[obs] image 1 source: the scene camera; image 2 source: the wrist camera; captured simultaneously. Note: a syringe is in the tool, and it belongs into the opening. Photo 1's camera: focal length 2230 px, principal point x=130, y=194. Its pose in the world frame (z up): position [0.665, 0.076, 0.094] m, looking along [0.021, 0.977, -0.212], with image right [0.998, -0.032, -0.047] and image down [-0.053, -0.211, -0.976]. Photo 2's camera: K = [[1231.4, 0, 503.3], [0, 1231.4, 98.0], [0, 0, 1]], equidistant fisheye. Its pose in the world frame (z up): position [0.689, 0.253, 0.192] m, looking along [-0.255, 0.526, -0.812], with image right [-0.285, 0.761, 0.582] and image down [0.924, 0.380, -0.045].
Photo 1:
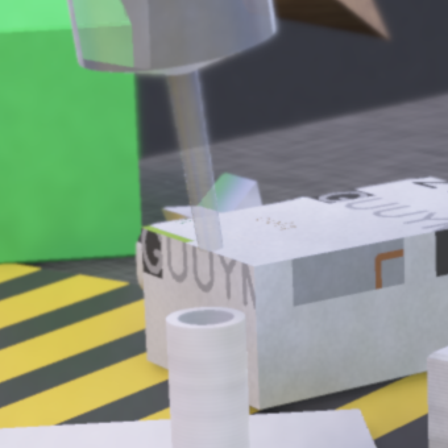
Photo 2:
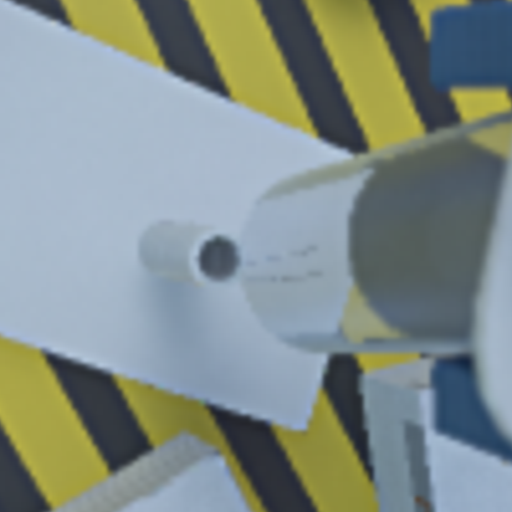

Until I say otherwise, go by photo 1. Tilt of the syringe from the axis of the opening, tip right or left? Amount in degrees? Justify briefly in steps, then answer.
Tip at x=211, y=247
20 mm back along its center line: x=182, y=79
If it were straight, that would be at x=204, y=75
The difference has a component of 21.4 px left
At about 8.92 px/mm, that's 21.4 / 8.92 = 2.4 mm
Its tail end leans asin(2.4 / 20) = 7° that way, so its tip points right
Answer: Right, 7 deg
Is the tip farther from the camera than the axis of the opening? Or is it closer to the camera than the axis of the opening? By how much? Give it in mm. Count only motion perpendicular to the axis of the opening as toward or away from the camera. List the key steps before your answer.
Photo 1: tip at x=211, y=247, opening at x=205, y=317
Photo 2: tip at x=246, y=272, opening at x=219, y=258
Let g be the gap along the axis, d the offset away from photo 1's camera, and s the offset to the right in photo 1
s ≈ 0.9 mm
In photo 1 it looks 7.9 mm out along the axis: 0.96 g + 0.27 d = 7.9
In photo 2 it looks 4.1 mm out along the axis: 0.39 g + 0.9 d - 0.2 s = 4.1
Solving: g = 7.8 mm, d = 1.4 mm
Answer: Farther, 1.4 mm
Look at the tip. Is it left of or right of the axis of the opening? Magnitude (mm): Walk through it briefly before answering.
Tip at x=211, y=247, opening at x=205, y=317
Gap along the axis ≈ 7.8 mm
Pushed straight in, it lands at x=213, y=313
Its miss has a component of 8.2 px right
Scale that way ≈ 8.72 px/mm
Offset = 8.2 / 8.72 = 0.9 mm
Answer: Right, 0.9 mm
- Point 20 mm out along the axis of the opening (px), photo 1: x=198, y=146
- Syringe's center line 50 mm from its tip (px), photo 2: x=433, y=244
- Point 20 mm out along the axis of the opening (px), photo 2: x=277, y=269
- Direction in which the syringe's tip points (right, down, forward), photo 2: [-0.57, 0.18, 0.80]
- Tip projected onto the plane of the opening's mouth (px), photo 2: x=224, y=268
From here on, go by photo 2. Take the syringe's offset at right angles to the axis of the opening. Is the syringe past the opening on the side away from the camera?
Yes
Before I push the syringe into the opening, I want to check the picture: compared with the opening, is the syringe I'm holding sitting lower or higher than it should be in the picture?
lower
